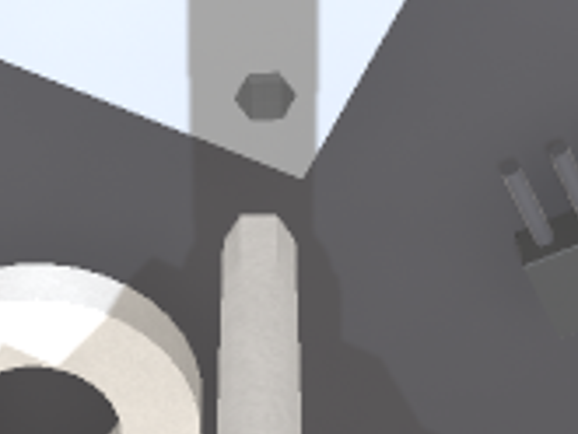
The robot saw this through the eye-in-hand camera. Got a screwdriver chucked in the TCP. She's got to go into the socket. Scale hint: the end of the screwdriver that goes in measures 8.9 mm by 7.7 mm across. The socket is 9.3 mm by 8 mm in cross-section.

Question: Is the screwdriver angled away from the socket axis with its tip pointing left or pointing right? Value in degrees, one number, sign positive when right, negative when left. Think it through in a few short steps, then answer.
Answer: Tip at (259, 238)
30 mm back along its center line: (259, 410)
If it were straight, that would be at (263, 411)
The difference has a component of 3.8 px left
At about 9.34 px/mm, that's 3.8 / 9.34 = 0.4 mm
Its tail end leans asin(0.4 / 30) = 1° that way, so its tip points right
=> 1
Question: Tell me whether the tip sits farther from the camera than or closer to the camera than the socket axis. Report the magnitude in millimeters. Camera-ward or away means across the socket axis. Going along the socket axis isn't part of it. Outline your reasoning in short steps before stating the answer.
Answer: Tip at (259, 238), socket at (265, 97)
Gap along the axis ≈ 35.7 mm
Pushed straight in, it lands at (255, 88)
Its miss has a component of 8.4 px closer to the camera
Scale that way ≈ 5.91 px/mm
Offset = 8.4 / 5.91 = 1.4 mm
=> 1.4 mm closer
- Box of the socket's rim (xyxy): [235, 72, 295, 121]
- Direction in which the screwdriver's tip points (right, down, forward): [0.00, -0.35, 0.93]
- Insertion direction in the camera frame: [-0.01, -0.36, 0.93]
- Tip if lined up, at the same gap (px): (270, 247)
